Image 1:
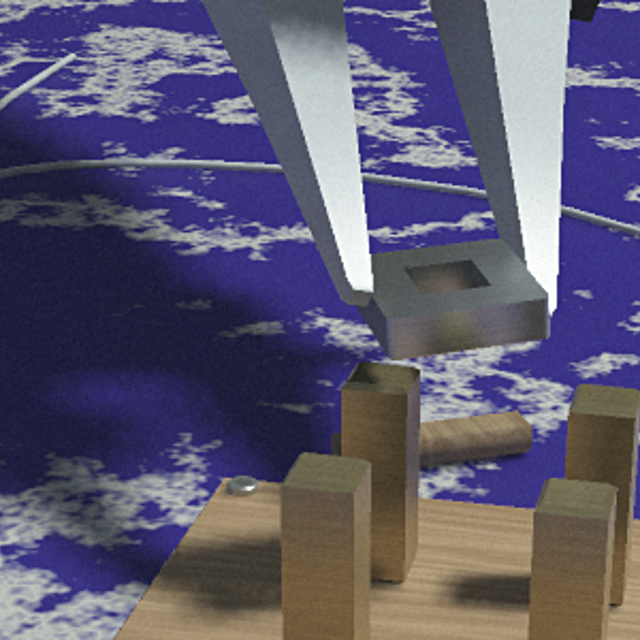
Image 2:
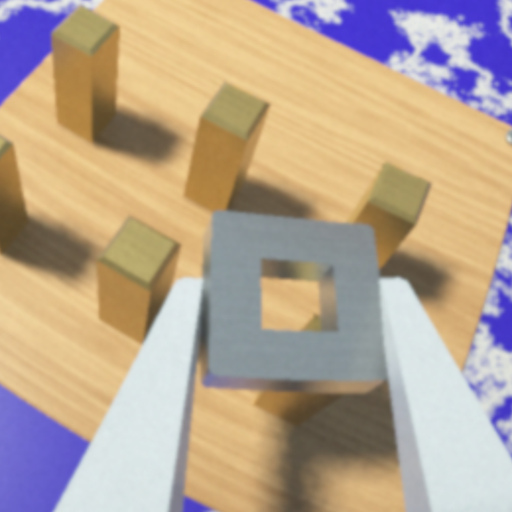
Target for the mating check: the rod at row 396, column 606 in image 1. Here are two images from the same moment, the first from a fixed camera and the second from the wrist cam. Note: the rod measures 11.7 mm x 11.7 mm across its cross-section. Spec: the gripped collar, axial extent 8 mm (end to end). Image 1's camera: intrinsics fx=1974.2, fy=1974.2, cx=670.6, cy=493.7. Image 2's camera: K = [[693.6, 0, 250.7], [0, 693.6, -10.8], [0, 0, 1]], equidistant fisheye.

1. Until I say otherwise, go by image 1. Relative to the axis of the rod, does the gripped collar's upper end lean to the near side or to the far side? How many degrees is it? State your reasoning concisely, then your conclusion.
If it were straight, the gripped collar would be seen about 69° from end-on
It's seen about 66° from end-on
Its upper end leans 69 - 66 = 3° to the near side, so its lower end points to the far side
Answer: 3° to the near side

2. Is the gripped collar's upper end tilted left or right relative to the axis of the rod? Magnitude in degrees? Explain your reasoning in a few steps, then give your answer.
Lower end at x=448, y=317
10 mm back along its center line: x=446, y=264
If it were straight, that would be at x=450, y=263
The difference has a component of 3.2 px left
At about 5.86 px/mm, that's 3.2 / 5.86 = 0.5 mm
Its upper end leans asin(0.5 / 10) = 3° that way, so its lower end points right
Answer: 3° left

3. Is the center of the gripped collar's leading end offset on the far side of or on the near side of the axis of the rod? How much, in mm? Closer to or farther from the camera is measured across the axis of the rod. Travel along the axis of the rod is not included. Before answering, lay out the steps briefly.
Image 1: lower end at x=448, y=317, rod at x=606, y=396
Image 2: lower end at x=285, y=312, rod at x=139, y=250
Let g be the gap along the axis, d the offset away from image 1's camera, and s the offset to the right in image 1
s ≈ -27.9 mm
In image 1 it looks 11.9 mm out along the axis: 0.92 g + 0.39 d + 0.02 s = 11.9
In image 2 it looks -8.3 mm out along the axis: 0.4 g - 0.87 d + 0.29 s = -8.3
Solving: g = 11.2 mm, d = 5.4 mm
Answer: 5.4 mm to the far side

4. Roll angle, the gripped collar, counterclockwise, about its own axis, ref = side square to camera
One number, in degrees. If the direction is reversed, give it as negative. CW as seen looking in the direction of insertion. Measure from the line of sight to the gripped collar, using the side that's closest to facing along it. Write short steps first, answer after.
Across its lower end, its midline runs from x=368, y=328 to x=526, y=306
Square to the camera, that would run from x=366, y=320 to x=530, y=315
So it's rolled about 15° counterclockwise
Answer: 15

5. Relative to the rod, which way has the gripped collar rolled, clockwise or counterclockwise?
Counterclockwise

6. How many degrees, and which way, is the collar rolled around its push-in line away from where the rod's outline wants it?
27° counterclockwise.
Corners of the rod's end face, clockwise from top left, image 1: x=582, y=383, x=635, y=388, x=630, y=409, x=575, y=404
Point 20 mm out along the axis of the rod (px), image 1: x=612, y=288
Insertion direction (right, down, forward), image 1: [-0.07, 0.90, 0.43]
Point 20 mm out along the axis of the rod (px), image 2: x=144, y=201
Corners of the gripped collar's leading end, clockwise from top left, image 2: x=203, y=230, x=357, y=244, x=372, y=392, x=198, y=387
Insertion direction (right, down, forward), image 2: [-0.17, 0.70, 0.69]
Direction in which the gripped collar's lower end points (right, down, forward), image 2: [-0.24, 0.72, 0.65]
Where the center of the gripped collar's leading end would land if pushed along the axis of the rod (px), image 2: x=271, y=331
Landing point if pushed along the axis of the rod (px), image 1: x=447, y=376
